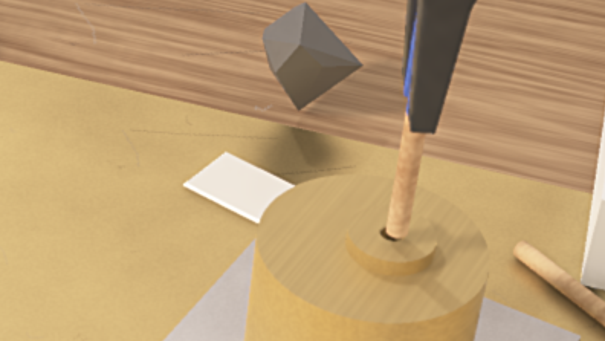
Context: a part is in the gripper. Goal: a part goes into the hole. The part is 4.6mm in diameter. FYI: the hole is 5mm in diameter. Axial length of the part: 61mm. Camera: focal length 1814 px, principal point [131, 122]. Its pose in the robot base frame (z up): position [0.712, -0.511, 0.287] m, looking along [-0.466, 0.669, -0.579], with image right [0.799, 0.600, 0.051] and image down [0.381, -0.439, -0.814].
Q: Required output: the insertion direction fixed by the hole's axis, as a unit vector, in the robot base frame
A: [0.00, 0.00, -1.00]

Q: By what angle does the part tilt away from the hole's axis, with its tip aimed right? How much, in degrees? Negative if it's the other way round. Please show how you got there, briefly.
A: Tip at [397, 230]
20 mm back along its center line: [410, 154]
If it were straight, that would be at [410, 154]
The difference has a component of 0.0 px right
At about 4.95 px/mm, that's 0.0 / 4.95 = 0.0 mm
Its top leans asin(0.0 / 20) = 0° that way
=> 0

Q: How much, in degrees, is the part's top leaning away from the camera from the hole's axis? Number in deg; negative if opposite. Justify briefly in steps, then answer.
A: If it were straight, the part would be seen about 52° from end-on
It's seen about 52° from end-on
Its top leans 52 - 52 = 0°
=> 0

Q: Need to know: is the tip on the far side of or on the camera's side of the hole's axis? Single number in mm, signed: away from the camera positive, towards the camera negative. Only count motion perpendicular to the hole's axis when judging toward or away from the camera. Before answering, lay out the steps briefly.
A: Tip at [397, 230], hole at [392, 233]
Gap along the axis ≈ 2.3 mm
Pushed straight in, it lands at [395, 239]
Its miss has a component of 5.7 px towards the camera
Scale that way ≈ 2.91 px/mm
Offset = 5.7 / 2.91 = 2.0 mm
=> -2.0

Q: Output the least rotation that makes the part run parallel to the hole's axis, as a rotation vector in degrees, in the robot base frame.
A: [0, 0, 0]

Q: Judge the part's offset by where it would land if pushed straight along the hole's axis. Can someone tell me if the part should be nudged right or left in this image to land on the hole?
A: It should be nudged left.

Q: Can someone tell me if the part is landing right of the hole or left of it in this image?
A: It's landing right of it.

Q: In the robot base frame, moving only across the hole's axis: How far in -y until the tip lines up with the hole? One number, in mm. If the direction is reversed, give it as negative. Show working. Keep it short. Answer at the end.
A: Move right ≈ -0.9 mm, along [0.91, 0.41, 0.00]
Move away from the camera ≈ 2.0 mm, along [-0.41, 0.91, 0.00]
y: -0.9 × 0.41 + 2.0 × 0.91 = 1.5 mm
=> -1.5
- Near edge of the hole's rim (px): [391, 240]
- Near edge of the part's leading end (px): [396, 237]
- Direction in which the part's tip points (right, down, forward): [-0.05, 0.81, 0.58]
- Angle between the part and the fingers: 0 deg
